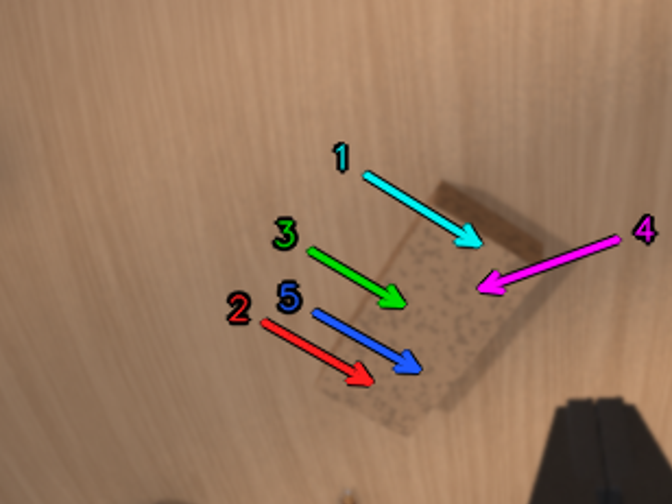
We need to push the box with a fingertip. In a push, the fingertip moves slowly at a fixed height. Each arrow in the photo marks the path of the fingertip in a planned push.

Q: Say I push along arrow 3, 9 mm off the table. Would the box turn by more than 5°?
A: No.
